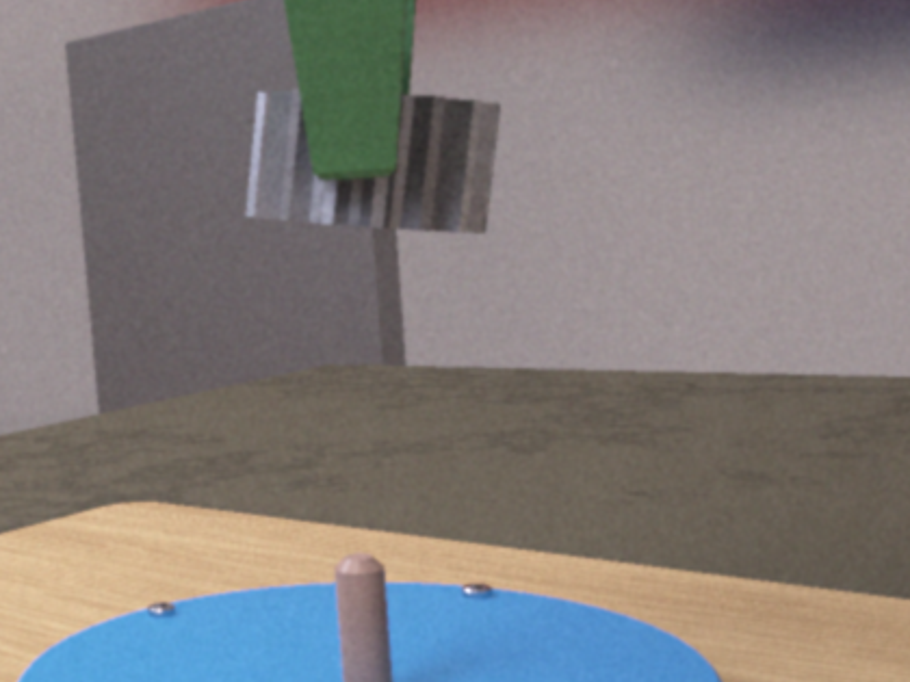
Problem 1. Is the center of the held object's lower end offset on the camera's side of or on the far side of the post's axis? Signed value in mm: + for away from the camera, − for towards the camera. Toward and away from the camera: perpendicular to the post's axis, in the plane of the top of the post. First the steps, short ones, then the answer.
Leading end at (363, 224), post at (358, 556)
Gap along the axis ≈ 60.6 mm
Pushed straight on, it lands at (387, 555)
Its miss has a component of 0.0 px towards the camera
Scale that way ≈ 1.34 px/mm
Offset = 0.0 / 1.34 = 0.0 mm
Answer: 0.0
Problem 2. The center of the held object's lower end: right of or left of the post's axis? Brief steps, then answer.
Leading end at (363, 224), post at (358, 556)
Gap along the axis ≈ 60.6 mm
Pushed straight on, it lands at (387, 555)
Its miss has a component of 29.4 px right
Scale that way ≈ 5.7 px/mm
Offset = 29.4 / 5.7 = 5.2 mm
Answer: right
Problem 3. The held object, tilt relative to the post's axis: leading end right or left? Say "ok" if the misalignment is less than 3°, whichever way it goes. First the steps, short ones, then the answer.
Leading end at (363, 224)
10 mm back along its center line: (369, 167)
If it were straight, that would be at (359, 168)
The difference has a component of 10.2 px right
At about 5.89 px/mm, that's 10.2 / 5.89 = 1.7 mm
Its back end leans asin(1.7 / 10) = 10° that way, so its leading end points left
Answer: left
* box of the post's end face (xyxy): [344, 553, 372, 559]
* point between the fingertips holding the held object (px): (363, 177)
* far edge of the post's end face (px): (358, 553)
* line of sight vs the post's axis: 76°
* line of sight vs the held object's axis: 89°
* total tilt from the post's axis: 10°
